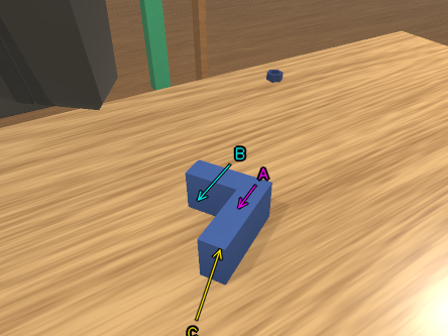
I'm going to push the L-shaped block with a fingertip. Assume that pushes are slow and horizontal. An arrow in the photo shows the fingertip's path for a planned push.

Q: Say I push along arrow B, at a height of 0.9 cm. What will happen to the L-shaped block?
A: It slides, and turns counterclockwise by about 30° (seen from above).
